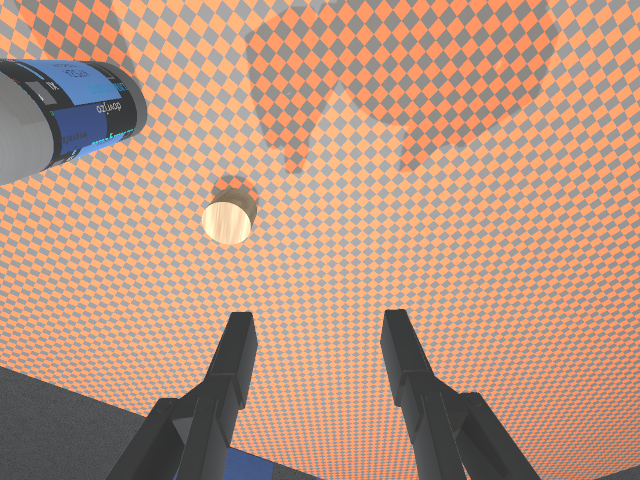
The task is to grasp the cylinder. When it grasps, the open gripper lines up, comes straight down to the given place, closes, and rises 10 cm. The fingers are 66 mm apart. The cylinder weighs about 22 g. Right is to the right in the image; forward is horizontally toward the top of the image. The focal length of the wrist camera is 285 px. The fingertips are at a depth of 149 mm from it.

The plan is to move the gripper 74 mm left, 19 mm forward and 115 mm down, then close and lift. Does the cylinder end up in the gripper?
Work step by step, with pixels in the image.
Open fingertips: (187, 204) and (267, 203)
Their height above the table: 20 mm
Way in: clear.
The fingers overlap it by 11 mm from their tips.
Width at the pads: 38 mm
Once gripped, the pads press on it about 5° from head-on.
Weight: about 22 g
Center of mass: (231, 215), 11 mm horizontally from the middle of where it's gripped
The pads can hold that.
Answer: Yes

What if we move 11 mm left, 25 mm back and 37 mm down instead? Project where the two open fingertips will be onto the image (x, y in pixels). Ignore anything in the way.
(252, 311) and (350, 310)

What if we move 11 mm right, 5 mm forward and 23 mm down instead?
(280, 291) and (393, 290)
